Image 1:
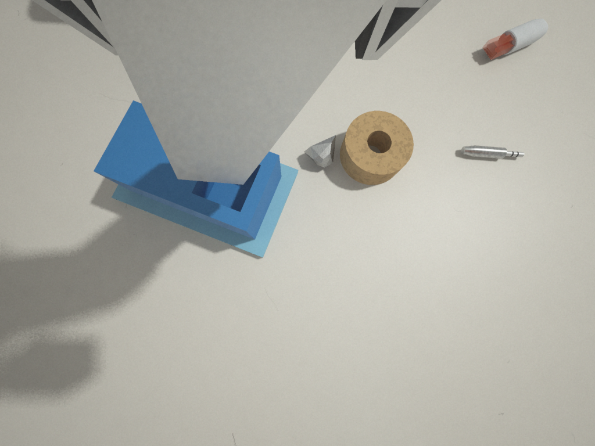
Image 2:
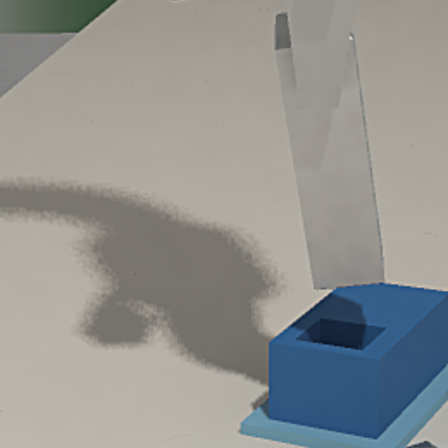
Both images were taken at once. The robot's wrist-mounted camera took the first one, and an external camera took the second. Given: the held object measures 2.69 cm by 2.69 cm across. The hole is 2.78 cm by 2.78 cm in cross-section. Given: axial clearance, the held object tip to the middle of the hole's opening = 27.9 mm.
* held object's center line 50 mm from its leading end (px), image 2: (333, 162)
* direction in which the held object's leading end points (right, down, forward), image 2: [0.27, 0.80, 0.53]
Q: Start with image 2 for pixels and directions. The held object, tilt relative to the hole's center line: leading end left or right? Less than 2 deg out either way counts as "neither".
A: right
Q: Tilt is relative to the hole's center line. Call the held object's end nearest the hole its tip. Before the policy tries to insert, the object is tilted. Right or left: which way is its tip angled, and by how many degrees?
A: Right, 8 degrees
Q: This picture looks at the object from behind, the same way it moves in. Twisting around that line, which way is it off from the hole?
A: Counterclockwise.
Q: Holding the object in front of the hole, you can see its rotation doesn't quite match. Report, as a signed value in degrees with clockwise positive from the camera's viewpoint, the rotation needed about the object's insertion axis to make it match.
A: +21 degrees
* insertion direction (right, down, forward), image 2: [0.07, 0.95, 0.31]
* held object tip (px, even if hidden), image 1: (212, 151)
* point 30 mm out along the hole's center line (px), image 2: (342, 263)
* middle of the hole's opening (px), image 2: (341, 333)
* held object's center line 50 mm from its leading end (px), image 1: (218, 99)
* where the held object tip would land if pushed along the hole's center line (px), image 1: (227, 174)
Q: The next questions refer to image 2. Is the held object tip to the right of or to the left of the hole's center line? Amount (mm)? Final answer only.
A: right, 2 mm
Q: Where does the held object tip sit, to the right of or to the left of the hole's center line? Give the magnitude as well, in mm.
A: right, 2 mm
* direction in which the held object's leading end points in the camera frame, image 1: [-0.31, 0.04, 0.95]
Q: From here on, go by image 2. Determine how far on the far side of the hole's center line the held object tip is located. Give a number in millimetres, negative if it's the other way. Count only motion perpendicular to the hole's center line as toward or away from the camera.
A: 0
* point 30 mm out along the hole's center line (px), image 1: (210, 155)
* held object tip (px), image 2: (348, 268)
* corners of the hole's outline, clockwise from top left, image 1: (213, 147), (261, 165), (240, 212), (191, 193)
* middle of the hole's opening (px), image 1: (226, 179)
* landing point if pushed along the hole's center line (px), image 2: (347, 334)
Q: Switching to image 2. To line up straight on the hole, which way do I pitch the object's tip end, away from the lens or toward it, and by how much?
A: Toward the lens, 18°
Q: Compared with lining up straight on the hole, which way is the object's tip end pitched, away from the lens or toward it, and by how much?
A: Away from the lens, 18°
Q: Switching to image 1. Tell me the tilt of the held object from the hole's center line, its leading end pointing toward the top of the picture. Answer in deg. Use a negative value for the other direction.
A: +8
